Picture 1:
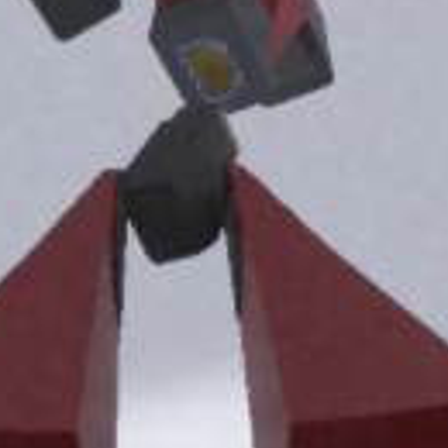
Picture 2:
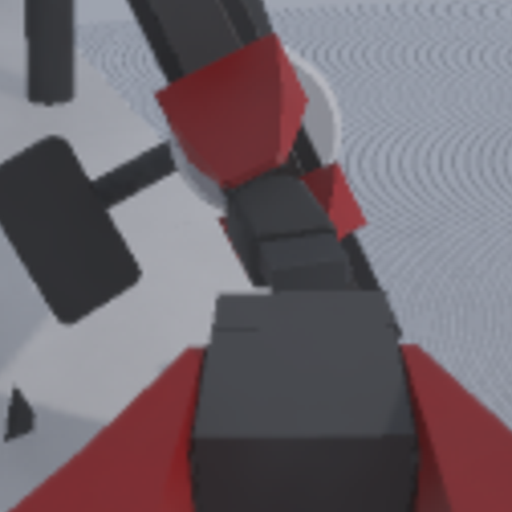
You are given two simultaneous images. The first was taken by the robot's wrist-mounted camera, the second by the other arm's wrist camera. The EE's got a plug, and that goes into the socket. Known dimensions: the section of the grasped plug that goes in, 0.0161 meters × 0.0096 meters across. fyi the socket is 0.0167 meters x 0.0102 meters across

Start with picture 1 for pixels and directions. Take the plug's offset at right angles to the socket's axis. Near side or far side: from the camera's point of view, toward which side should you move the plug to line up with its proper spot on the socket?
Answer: Near side
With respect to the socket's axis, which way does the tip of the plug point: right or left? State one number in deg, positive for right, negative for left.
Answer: 10.6
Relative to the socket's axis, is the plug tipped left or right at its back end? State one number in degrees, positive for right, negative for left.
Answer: -10.6
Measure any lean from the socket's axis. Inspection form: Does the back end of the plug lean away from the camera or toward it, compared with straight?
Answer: The back end leans 12.6° toward the camera.
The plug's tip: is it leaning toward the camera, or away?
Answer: away
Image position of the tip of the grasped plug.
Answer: (211, 133)
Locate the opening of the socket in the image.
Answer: (213, 69)
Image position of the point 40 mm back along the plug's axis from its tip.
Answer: (163, 219)
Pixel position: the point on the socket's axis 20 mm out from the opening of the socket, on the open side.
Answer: (209, 115)
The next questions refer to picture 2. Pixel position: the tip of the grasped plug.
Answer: (310, 284)
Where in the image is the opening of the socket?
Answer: (302, 348)
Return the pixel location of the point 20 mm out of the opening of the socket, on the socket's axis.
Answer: (302, 295)
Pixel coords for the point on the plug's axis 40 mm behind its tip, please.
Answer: (261, 202)
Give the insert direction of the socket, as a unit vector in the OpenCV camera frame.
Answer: [0.00, 0.36, -0.93]
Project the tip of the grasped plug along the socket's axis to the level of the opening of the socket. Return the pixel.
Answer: (312, 348)
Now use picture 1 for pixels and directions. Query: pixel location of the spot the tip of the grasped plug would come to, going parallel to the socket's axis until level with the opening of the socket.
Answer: (216, 74)
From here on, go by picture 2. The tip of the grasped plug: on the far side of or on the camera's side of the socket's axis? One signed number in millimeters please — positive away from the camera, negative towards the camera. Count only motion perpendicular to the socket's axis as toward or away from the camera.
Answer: 0.1
